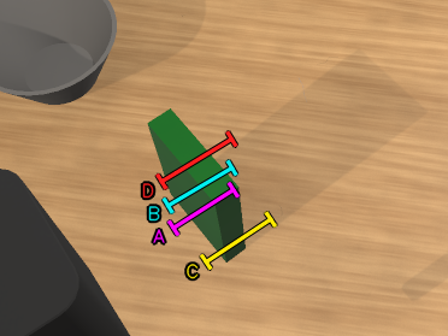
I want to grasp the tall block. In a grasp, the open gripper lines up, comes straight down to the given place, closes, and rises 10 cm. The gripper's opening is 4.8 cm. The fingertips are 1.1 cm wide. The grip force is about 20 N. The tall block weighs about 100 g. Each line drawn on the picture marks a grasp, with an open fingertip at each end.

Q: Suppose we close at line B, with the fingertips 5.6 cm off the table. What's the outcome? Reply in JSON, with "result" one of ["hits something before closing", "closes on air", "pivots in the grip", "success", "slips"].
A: {"result": "success"}
